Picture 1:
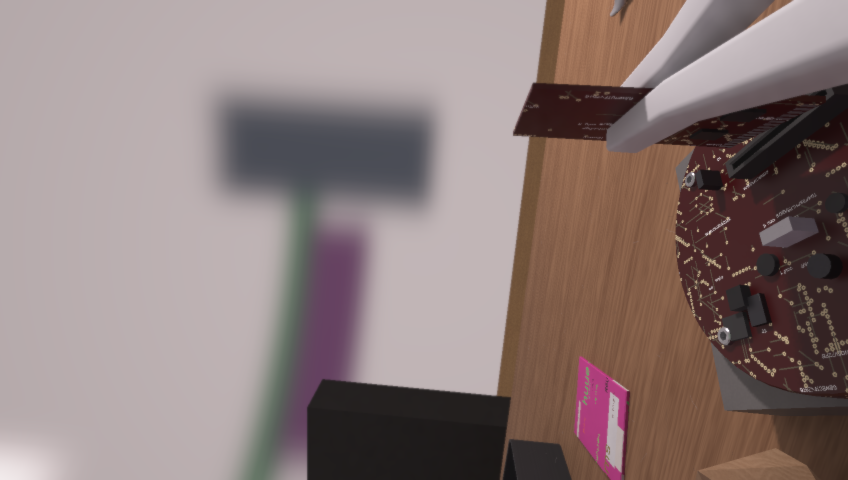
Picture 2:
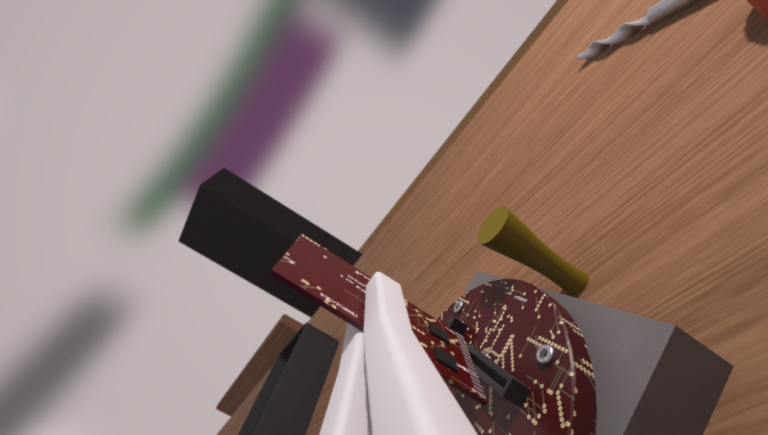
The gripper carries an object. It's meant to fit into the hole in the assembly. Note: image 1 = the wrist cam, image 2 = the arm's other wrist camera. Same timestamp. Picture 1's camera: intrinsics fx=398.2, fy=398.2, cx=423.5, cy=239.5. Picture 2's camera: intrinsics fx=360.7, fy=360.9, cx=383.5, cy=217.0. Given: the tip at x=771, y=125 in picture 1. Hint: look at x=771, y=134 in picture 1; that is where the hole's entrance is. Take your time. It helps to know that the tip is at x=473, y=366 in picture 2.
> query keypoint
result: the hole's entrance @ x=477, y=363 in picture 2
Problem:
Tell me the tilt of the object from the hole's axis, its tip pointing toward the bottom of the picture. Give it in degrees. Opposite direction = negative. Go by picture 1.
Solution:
-1
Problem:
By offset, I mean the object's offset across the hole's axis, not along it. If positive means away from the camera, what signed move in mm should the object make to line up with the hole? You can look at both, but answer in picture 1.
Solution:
+4.5 mm
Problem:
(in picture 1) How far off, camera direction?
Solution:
4.5 mm too close to the camera.
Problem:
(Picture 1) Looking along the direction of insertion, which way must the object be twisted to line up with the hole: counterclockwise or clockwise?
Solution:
counterclockwise
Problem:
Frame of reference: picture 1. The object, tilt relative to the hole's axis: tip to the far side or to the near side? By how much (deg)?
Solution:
Near side, 2°
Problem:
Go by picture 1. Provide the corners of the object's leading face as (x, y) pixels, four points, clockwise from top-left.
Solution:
x=730, y=143, x=826, y=96, x=826, y=102, x=730, y=148
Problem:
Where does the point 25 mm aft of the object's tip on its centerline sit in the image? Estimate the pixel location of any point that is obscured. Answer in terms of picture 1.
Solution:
x=679, y=121
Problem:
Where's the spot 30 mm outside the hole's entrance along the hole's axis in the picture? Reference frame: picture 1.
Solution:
x=666, y=127
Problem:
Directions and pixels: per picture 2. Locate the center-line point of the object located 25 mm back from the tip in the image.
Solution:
x=409, y=327
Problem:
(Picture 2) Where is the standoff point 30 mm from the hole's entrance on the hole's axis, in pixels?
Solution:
x=405, y=319
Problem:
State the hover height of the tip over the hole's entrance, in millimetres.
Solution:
3.9 mm
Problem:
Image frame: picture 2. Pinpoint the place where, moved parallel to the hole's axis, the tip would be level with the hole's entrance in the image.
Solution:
x=482, y=372
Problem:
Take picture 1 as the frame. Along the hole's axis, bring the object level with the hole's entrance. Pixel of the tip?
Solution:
x=786, y=126
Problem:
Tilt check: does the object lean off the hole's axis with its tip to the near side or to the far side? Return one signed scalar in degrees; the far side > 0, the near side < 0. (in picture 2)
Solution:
-2
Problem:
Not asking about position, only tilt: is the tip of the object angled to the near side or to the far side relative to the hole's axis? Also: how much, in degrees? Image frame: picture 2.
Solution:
Near side, 2°
